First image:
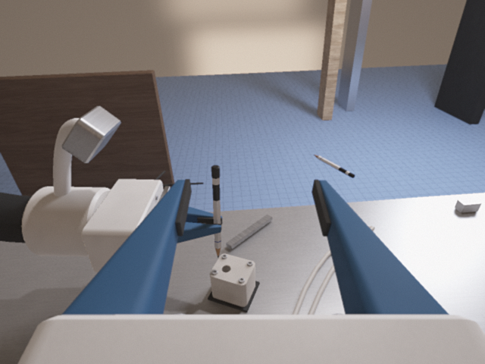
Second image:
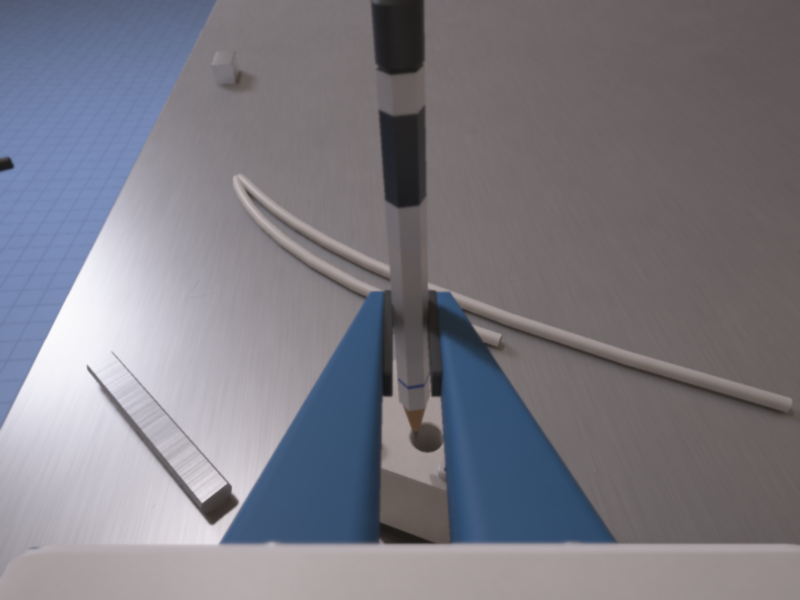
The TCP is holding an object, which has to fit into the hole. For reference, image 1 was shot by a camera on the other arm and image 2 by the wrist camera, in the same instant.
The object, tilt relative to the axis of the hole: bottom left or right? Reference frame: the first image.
left
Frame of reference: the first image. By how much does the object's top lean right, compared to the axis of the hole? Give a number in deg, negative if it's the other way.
3
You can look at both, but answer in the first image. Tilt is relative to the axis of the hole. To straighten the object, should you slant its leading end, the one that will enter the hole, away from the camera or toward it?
away
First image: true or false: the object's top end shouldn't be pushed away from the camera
true
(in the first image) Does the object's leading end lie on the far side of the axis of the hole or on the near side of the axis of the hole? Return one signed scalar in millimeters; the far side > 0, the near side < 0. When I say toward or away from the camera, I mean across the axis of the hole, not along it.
5.0
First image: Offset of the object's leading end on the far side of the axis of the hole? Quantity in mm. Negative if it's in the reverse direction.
5.0
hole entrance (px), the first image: (226, 268)
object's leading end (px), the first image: (218, 257)
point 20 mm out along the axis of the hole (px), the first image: (224, 255)
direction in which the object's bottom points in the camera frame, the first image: [-0.02, 0.88, 0.48]
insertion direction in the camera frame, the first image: [0.03, 0.85, 0.52]
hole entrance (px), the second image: (427, 437)
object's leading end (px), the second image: (416, 436)
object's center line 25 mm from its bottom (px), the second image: (413, 375)
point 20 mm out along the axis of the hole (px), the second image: (430, 396)
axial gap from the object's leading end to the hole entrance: 12.5 mm
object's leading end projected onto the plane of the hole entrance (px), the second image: (414, 461)
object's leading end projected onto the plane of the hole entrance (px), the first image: (219, 266)
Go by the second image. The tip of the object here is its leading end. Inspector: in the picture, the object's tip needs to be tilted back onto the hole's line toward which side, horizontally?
Left
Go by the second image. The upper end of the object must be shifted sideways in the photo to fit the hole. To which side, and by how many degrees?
Right, 3°
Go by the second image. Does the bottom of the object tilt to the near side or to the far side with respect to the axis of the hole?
near side
